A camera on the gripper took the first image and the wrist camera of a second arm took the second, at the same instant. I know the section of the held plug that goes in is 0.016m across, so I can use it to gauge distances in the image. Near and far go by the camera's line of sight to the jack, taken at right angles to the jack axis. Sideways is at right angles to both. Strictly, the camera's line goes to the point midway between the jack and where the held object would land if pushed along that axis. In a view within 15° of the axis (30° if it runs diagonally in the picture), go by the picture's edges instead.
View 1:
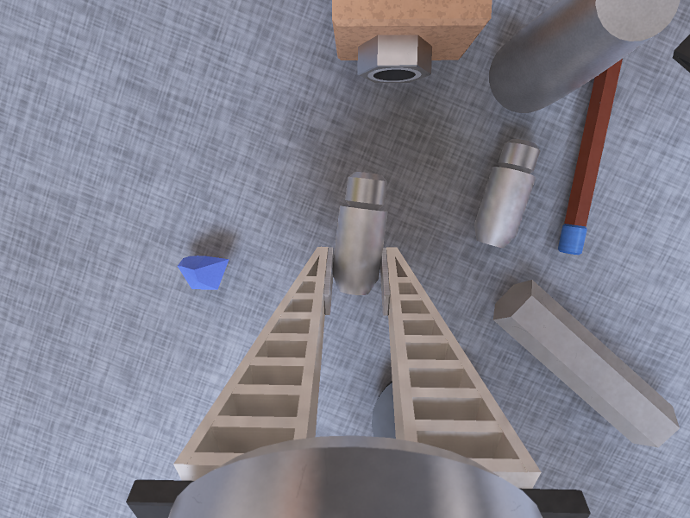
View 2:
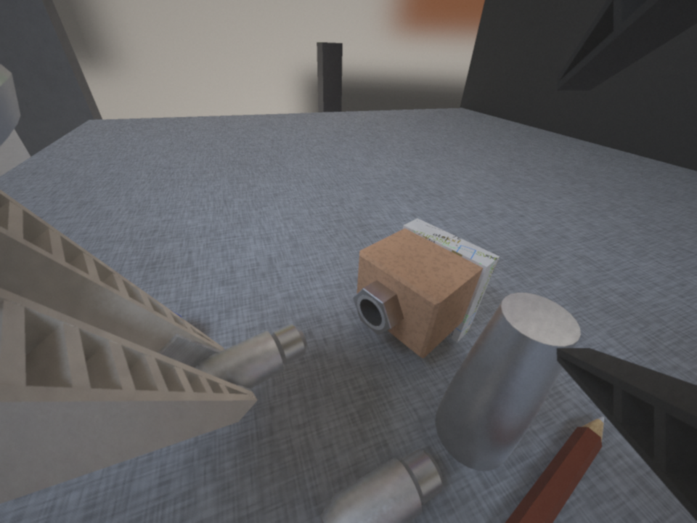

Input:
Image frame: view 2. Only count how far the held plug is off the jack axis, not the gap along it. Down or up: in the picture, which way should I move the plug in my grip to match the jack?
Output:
down

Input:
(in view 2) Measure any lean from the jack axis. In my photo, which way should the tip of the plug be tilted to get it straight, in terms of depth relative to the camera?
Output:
Away from the camera

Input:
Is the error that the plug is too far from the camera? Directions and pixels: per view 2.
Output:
Yes

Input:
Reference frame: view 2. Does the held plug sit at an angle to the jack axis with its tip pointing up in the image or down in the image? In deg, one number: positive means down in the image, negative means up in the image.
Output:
6.0

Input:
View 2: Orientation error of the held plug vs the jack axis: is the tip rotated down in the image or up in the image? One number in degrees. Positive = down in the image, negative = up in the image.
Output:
6.0
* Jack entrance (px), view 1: (394, 75)
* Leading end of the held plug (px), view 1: (368, 173)
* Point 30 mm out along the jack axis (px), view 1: (392, 154)
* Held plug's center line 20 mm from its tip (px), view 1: (362, 223)
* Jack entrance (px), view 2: (370, 312)
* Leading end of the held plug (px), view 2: (301, 337)
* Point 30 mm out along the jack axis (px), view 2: (326, 342)
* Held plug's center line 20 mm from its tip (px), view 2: (261, 357)
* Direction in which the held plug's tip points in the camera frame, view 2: [0.82, -0.30, 0.49]
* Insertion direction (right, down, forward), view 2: [0.74, -0.37, 0.56]
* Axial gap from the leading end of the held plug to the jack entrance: 38 mm
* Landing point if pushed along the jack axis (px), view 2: (358, 301)
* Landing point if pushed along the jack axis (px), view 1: (369, 74)

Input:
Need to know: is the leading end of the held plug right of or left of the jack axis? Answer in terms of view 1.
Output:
Left

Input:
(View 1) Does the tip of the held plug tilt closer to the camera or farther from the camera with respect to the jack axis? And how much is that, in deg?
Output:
1.1° farther
